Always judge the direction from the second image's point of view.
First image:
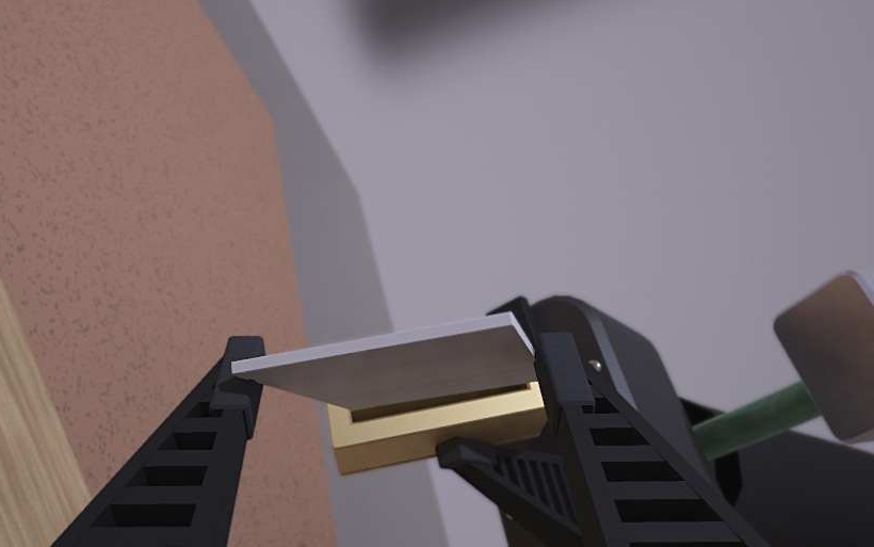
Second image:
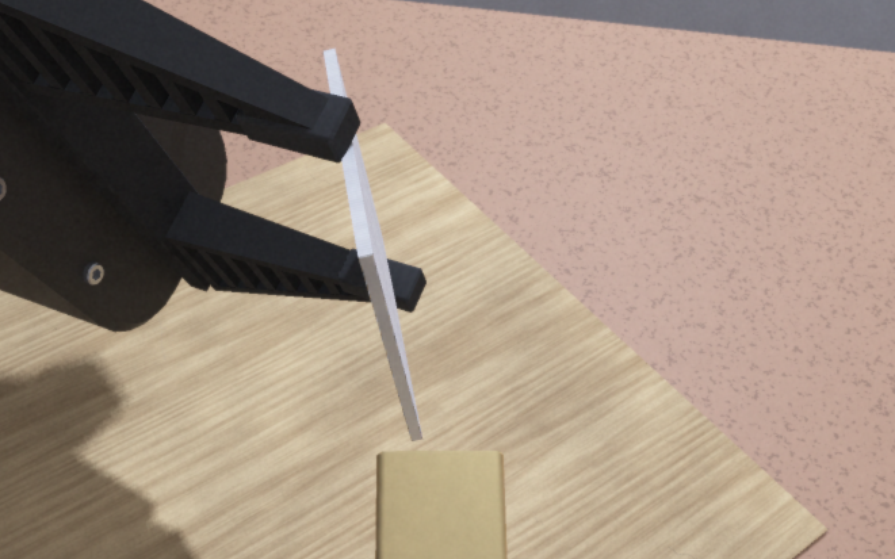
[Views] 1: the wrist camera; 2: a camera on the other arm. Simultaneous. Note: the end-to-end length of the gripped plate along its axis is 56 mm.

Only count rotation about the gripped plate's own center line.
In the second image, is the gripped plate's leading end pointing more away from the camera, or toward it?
Toward
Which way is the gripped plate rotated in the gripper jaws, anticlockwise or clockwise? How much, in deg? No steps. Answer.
6° clockwise
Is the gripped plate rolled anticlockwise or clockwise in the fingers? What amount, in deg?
6° clockwise
